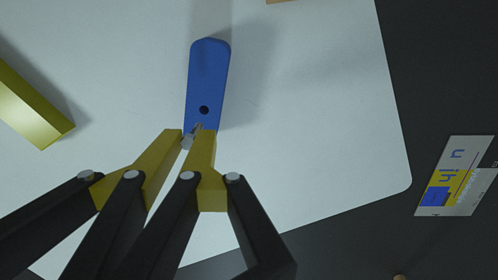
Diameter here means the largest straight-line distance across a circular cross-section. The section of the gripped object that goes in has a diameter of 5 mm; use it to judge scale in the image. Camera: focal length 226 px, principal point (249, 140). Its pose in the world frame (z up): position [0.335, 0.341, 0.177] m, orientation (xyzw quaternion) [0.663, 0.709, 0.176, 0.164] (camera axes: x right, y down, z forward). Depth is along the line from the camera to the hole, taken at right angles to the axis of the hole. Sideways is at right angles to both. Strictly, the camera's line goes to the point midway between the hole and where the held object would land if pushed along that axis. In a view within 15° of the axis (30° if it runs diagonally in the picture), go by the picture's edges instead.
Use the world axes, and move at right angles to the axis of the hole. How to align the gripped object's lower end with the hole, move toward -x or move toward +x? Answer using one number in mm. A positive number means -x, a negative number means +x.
3.8
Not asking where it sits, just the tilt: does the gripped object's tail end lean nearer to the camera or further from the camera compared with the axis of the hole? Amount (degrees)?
further, 2°
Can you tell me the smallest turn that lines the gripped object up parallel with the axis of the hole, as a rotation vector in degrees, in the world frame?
[-4, 0, 0]
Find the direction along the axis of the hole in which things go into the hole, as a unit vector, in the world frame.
[0.00, 0.00, -1.00]
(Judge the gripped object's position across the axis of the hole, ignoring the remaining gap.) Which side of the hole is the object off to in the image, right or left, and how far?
Right, 1.7 mm
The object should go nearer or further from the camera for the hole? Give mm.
Nearer, 3.4 mm.
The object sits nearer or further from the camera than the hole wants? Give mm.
Further, 3.4 mm.
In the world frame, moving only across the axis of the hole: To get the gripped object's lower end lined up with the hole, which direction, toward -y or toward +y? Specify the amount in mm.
-y, 0.1 mm
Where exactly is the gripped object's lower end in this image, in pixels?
(199, 125)
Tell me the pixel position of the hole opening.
(204, 110)
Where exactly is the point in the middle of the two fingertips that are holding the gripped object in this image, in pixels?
(191, 137)
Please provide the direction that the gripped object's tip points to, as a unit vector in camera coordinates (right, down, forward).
[0.06, -0.47, 0.88]
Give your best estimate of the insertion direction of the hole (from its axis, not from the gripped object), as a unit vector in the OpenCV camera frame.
[0.00, -0.47, 0.88]
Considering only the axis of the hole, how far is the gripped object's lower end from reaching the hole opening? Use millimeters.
15.7 mm
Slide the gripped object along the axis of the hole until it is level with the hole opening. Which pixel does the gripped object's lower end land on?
(204, 115)
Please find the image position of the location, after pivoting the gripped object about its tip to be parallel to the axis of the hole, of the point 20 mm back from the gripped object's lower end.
(191, 142)
